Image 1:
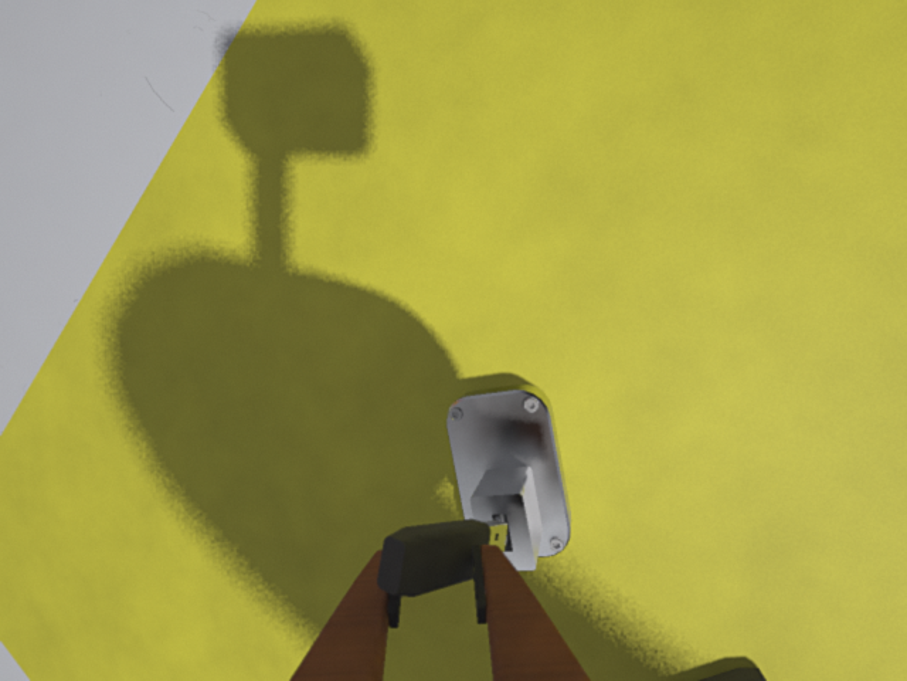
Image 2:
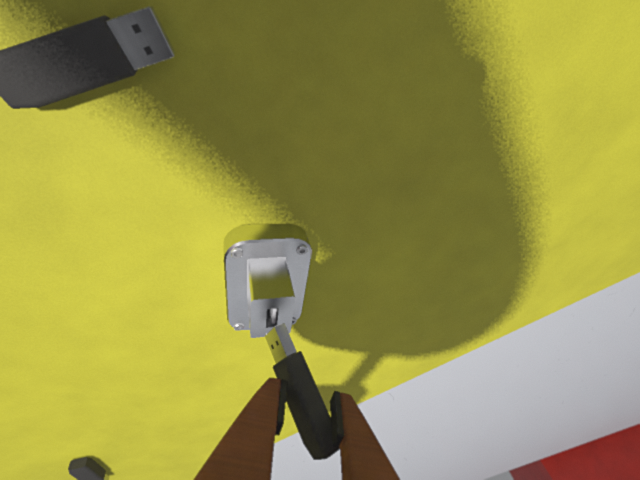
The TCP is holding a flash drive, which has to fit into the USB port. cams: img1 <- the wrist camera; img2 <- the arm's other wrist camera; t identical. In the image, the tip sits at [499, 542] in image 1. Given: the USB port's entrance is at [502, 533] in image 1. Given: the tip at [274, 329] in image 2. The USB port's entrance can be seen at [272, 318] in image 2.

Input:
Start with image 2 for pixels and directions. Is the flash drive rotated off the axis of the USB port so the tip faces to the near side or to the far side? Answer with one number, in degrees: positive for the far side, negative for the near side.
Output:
-26
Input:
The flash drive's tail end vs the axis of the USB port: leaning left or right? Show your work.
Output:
Tip at [274, 329]
30 mm back along its center line: [306, 405]
If it were straight, that would be at [286, 406]
The difference has a component of 21.3 px right
At about 2.95 px/mm, that's 21.3 / 2.95 = 7.2 mm
Its tail end leans asin(7.2 / 30) = 14° that way, so its tip points left
So: Right
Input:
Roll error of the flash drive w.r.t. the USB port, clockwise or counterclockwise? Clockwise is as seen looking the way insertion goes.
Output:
Clockwise
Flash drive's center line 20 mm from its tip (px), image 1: [460, 550]
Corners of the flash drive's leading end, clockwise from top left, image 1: [495, 519], [508, 523], [502, 565], [490, 561]
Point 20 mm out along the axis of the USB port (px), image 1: [489, 570]
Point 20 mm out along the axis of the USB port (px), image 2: [279, 363]
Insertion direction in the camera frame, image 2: [-0.23, -0.64, 0.73]
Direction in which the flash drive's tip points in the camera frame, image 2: [-0.44, -0.84, 0.33]
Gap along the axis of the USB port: 5.3 mm
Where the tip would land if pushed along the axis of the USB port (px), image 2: [272, 318]
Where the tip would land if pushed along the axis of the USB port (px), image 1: [502, 533]
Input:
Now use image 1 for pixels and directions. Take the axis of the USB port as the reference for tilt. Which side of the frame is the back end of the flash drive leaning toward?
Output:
Left
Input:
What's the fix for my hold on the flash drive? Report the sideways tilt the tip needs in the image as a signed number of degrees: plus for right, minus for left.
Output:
-26°
